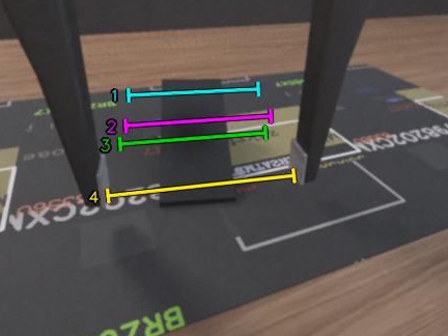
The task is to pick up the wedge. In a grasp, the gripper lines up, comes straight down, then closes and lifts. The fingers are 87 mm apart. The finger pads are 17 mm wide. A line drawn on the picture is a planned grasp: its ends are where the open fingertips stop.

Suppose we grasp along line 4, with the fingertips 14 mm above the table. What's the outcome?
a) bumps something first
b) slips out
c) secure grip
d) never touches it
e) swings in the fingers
d
